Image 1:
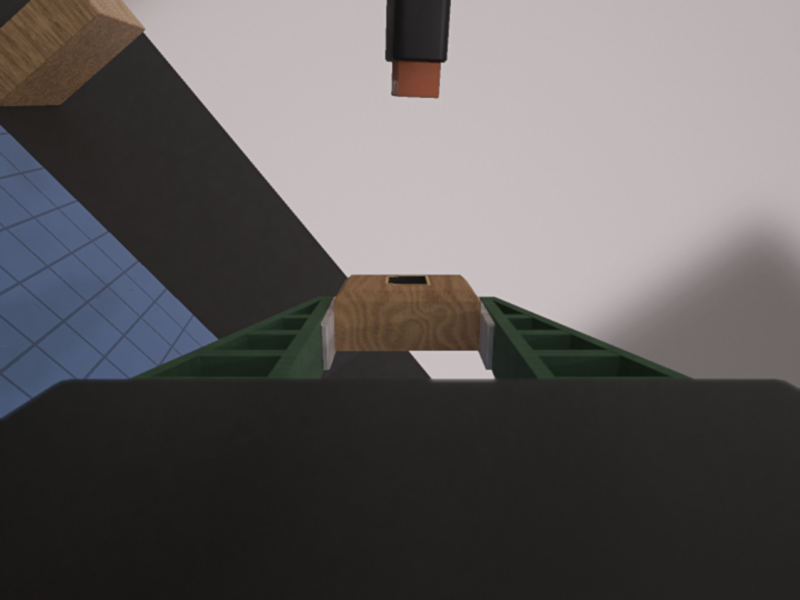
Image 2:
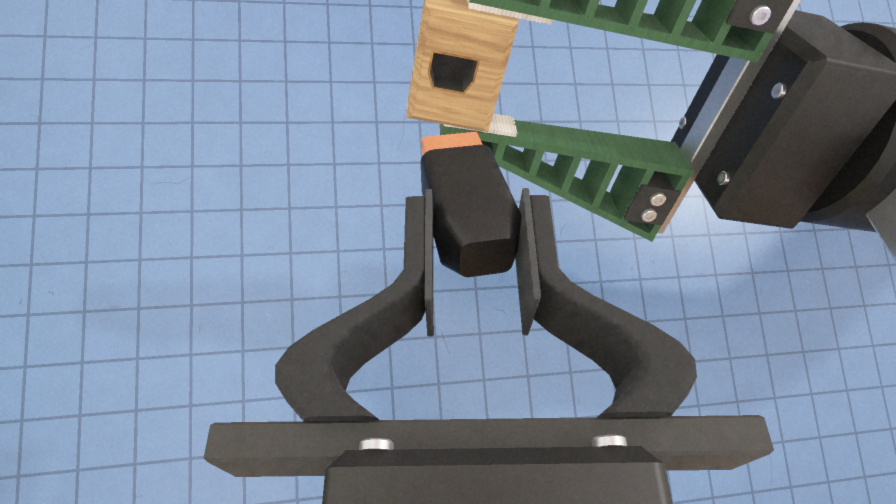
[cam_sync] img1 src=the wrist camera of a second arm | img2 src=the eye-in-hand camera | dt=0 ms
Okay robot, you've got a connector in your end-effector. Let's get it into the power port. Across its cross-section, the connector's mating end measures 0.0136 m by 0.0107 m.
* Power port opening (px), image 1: (407, 280)
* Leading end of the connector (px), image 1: (413, 97)
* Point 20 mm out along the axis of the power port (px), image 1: (407, 211)
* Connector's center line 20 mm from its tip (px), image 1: (417, 14)
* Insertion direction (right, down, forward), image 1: [0.00, 0.97, 0.22]
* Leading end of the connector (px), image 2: (449, 152)
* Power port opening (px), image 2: (452, 73)
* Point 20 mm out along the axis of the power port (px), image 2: (453, 102)
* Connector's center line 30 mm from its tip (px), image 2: (476, 227)
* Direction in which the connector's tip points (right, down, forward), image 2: [-0.19, -0.65, 0.73]
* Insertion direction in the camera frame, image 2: [-0.01, -0.67, 0.75]
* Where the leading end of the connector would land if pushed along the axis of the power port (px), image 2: (447, 67)
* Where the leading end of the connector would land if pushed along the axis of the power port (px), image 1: (412, 279)

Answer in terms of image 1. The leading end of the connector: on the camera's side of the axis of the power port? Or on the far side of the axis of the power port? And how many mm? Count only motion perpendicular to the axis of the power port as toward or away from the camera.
Far side, 2.0 mm

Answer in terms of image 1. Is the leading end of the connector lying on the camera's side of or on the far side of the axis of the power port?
Far side

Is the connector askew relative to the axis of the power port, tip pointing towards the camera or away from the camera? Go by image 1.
Away

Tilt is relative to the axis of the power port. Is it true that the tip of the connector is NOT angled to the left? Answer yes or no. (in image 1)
no

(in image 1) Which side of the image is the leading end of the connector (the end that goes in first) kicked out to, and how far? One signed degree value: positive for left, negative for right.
2°

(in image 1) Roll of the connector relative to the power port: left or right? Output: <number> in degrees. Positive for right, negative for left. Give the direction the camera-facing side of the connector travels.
12

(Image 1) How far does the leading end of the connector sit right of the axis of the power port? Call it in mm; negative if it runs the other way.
1.5

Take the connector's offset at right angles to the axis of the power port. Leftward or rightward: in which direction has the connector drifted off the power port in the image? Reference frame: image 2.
Leftward

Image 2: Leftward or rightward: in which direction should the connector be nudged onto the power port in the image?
Rightward
